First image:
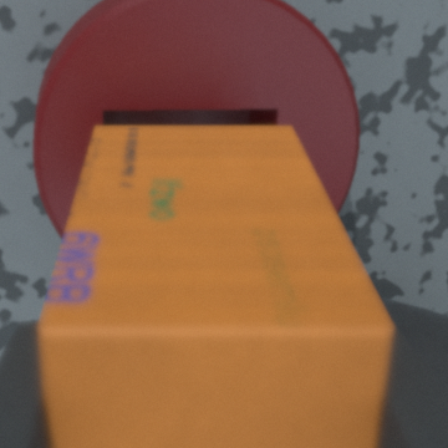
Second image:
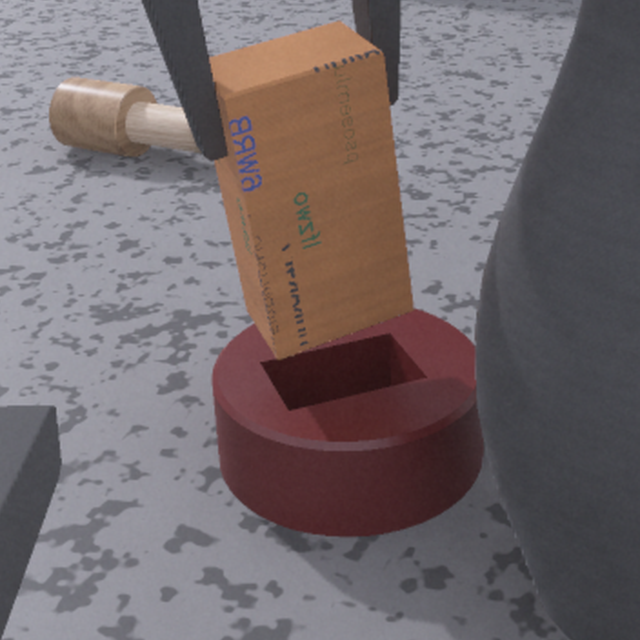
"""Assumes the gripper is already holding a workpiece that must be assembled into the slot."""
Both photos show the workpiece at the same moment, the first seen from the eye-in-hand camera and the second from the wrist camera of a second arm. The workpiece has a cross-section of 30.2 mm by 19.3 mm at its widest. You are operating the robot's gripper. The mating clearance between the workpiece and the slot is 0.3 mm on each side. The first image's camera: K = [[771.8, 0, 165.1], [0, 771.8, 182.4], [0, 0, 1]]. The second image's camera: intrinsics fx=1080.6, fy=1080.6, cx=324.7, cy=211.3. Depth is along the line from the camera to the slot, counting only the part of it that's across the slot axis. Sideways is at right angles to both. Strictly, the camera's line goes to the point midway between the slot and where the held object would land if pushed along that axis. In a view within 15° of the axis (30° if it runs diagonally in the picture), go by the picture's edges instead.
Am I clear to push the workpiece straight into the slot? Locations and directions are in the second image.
No. Swing the workpiece's tail end 5.9° right and 6.6° to the far side, pivoting on its tip. Move the workpiece 2 mm right. Then guide it straight in.
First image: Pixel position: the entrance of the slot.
(190, 164)
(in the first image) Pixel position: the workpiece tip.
(192, 182)
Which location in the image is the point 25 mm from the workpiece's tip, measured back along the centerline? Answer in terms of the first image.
(198, 253)
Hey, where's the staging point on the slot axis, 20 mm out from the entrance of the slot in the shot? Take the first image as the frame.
(212, 201)
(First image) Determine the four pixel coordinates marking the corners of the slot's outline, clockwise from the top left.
(102, 110), (278, 108), (271, 215), (102, 220)
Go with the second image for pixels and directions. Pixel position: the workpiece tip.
(329, 312)
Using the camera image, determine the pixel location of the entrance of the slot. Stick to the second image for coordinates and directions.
(342, 369)
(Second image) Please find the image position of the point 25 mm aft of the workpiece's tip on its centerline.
(312, 211)
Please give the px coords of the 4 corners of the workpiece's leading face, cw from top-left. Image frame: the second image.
(250, 313), (374, 270), (410, 311), (280, 359)
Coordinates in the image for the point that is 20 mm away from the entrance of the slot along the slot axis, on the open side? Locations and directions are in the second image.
(339, 287)
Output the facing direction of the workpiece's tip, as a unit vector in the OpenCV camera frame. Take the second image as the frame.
[0.14, 0.85, 0.51]
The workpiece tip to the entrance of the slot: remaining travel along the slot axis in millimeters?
14 mm
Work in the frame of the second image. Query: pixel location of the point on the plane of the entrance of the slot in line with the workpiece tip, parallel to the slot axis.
(331, 369)
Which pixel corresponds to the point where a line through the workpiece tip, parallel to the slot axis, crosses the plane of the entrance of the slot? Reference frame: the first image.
(179, 159)
